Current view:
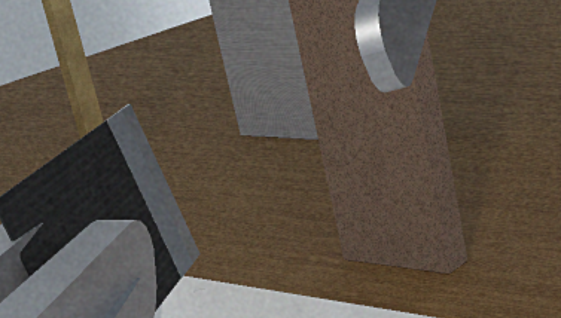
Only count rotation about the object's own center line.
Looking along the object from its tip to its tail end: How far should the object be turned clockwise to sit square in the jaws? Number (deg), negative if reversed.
-20.0
